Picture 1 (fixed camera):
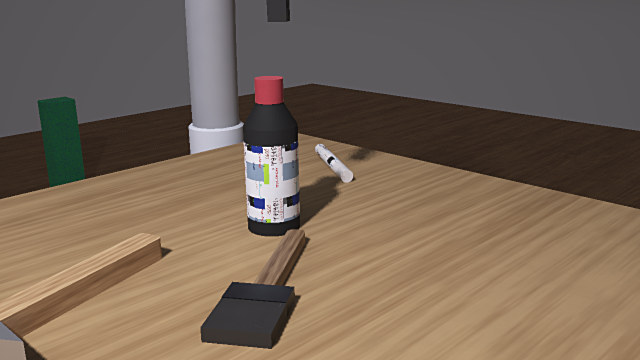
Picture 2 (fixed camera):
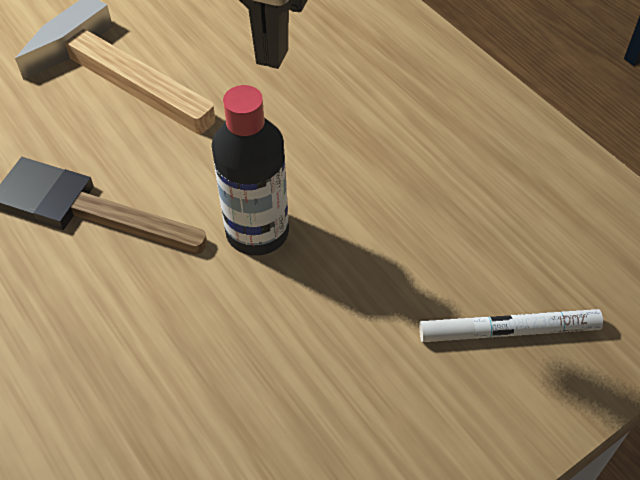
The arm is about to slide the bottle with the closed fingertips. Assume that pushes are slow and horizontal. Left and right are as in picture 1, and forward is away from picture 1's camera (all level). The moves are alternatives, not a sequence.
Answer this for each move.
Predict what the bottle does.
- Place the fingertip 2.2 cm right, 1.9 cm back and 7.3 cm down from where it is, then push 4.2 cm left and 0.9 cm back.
It starts to tip over.
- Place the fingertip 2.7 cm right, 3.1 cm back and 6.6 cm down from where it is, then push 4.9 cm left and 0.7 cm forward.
It starts to tip over.
